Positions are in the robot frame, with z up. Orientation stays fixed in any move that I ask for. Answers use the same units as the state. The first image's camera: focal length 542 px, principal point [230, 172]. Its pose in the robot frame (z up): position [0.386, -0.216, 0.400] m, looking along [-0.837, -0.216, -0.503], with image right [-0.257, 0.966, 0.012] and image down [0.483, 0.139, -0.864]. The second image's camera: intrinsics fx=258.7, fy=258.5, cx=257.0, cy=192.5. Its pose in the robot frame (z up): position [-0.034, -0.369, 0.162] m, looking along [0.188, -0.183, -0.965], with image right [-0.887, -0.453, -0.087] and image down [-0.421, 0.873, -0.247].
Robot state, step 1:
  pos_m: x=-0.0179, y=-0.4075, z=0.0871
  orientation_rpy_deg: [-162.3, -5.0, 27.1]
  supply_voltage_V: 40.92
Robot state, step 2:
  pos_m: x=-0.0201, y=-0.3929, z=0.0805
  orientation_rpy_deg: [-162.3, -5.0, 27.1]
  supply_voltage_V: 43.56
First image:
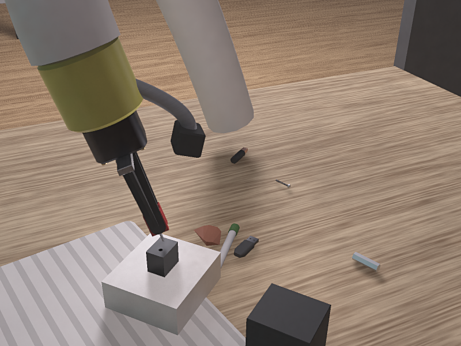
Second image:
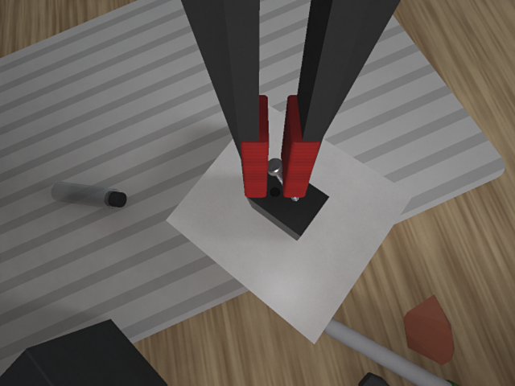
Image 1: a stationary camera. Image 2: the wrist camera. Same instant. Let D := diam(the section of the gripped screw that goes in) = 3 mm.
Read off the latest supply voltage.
43.56 V
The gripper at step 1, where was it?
x=-0.0179, y=-0.4075, z=0.0871
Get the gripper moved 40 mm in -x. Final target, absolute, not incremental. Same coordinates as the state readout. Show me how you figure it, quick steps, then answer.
Now at x=-0.0201, y=-0.3929, z=0.0805
Move by x=-0.0400, y=0.0000, z=0.0000
x: -0.0201 - 0.0400 = -0.0601
y: -0.3929 + 0.0000 = -0.3929
z: 0.0805 + 0.0000 = 0.0805
Answer: x=-0.0601, y=-0.3929, z=0.0805
